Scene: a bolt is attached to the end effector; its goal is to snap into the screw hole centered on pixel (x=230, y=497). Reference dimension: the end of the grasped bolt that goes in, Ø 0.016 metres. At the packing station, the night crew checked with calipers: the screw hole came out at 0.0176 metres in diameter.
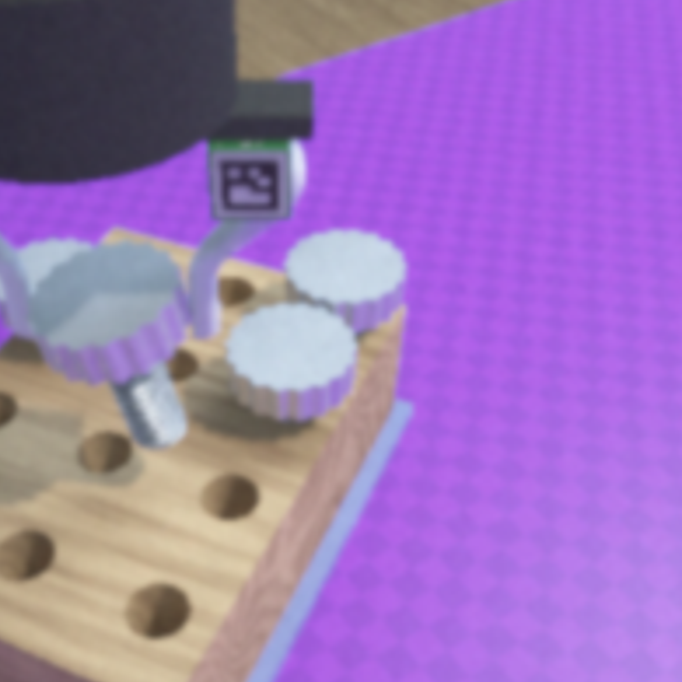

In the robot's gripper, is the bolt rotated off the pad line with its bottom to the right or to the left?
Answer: Right
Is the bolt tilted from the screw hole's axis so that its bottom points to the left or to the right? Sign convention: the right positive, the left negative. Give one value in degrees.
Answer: +10.0
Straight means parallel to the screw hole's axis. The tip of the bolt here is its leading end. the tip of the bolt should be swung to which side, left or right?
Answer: left
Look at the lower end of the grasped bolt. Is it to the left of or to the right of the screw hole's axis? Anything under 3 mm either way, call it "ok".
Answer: Left
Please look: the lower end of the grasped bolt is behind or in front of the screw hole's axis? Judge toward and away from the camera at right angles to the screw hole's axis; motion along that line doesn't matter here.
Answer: Behind
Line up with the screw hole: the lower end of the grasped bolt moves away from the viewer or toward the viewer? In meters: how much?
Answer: 0.011 m toward
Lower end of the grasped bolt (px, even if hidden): [159, 430]
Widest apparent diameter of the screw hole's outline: 61 px
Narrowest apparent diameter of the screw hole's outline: 47 px
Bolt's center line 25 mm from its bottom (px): [133, 366]
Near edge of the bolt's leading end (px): [161, 449]
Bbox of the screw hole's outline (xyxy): [199, 474, 260, 521]
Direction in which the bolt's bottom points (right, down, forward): [0.21, 0.62, 0.75]
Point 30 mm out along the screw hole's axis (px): [225, 424]
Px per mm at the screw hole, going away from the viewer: 2.7
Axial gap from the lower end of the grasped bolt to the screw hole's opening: 0.019 m
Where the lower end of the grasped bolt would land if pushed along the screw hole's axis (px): [165, 474]
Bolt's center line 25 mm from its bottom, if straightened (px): [149, 363]
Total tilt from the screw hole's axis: 10.0 degrees
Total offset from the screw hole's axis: 0.021 m
